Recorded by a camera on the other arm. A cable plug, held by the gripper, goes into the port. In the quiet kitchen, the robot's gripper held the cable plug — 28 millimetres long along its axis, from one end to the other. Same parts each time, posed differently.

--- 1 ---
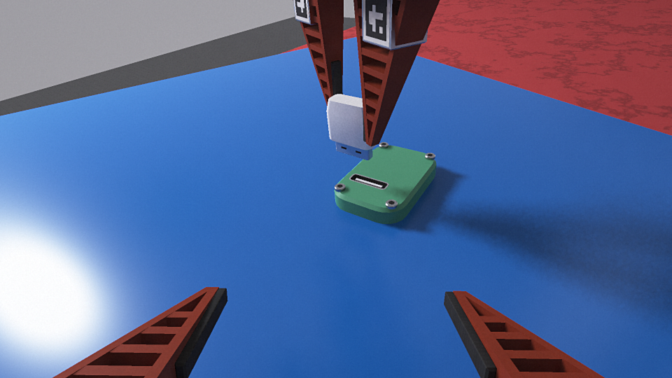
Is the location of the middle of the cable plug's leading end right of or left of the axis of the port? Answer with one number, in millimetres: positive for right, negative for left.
-7
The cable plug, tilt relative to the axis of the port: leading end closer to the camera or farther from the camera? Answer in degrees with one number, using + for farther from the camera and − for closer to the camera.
1
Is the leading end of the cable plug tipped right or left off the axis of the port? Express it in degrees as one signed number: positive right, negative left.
1
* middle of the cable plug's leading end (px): (354, 153)
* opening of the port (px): (368, 181)
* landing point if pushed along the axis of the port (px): (355, 183)
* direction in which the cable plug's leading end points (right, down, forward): [0.09, 0.79, 0.60]

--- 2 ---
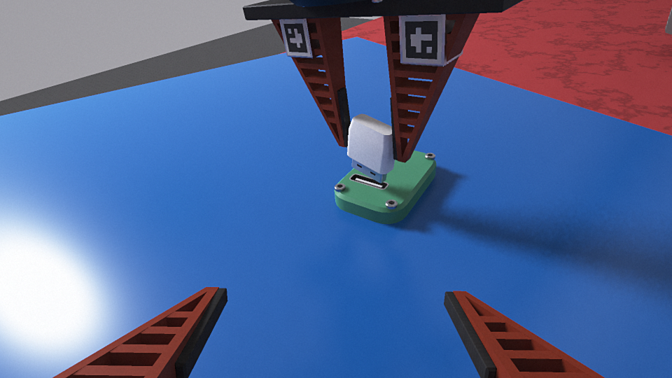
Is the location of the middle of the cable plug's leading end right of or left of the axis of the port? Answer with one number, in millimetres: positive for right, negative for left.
0
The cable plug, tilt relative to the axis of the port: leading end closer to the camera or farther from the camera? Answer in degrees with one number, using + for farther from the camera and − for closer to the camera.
4
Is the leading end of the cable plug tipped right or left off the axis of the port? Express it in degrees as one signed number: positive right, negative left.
-6
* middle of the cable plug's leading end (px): (368, 173)
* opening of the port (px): (368, 181)
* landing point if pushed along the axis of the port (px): (368, 186)
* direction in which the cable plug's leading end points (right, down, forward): [-0.03, 0.76, 0.64]

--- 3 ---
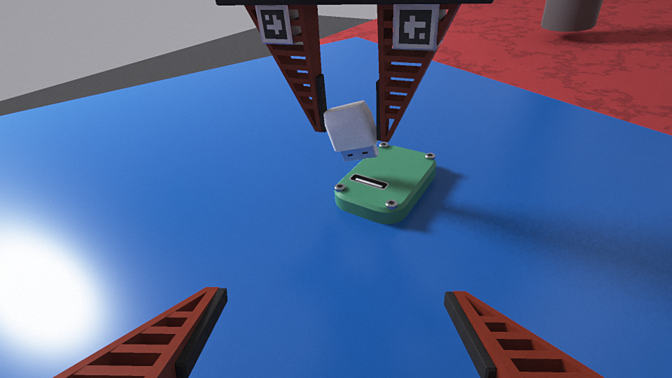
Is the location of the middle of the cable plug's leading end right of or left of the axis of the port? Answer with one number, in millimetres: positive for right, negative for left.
-3
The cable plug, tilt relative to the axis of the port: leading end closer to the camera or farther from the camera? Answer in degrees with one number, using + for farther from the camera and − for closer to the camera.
-10
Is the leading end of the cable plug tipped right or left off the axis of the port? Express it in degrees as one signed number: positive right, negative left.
16
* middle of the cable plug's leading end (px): (361, 157)
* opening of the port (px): (368, 181)
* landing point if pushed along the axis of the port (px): (362, 176)
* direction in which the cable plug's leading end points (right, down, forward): [0.34, 0.85, 0.40]

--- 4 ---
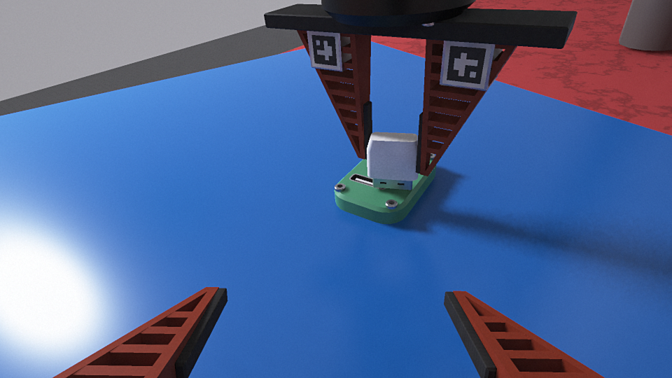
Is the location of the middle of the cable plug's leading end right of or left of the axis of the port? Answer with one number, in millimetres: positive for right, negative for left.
12
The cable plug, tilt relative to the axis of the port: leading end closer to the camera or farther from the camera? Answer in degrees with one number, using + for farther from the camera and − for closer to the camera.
0
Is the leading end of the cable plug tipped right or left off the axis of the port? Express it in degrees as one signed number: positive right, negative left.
0
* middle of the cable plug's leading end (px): (392, 186)
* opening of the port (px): (368, 181)
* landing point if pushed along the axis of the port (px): (392, 188)
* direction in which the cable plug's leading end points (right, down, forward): [0.07, 0.81, 0.59]

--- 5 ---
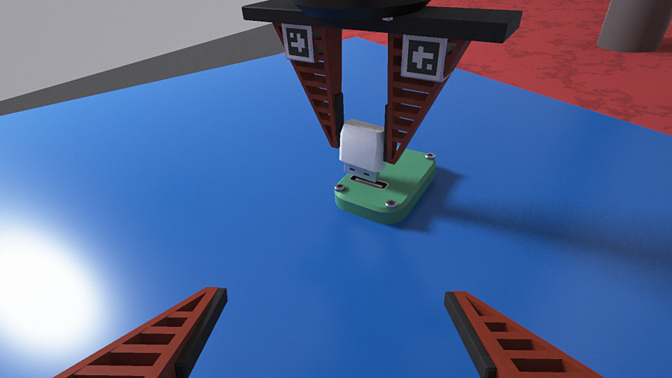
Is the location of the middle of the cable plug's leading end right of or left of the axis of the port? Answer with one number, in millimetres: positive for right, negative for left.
-4
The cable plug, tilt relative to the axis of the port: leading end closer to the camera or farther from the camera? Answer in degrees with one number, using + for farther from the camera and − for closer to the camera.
-5
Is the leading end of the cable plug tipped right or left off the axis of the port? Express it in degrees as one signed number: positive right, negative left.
-6
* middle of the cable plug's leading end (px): (361, 175)
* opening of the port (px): (368, 181)
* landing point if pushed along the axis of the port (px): (361, 179)
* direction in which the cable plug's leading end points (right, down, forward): [-0.03, 0.86, 0.51]
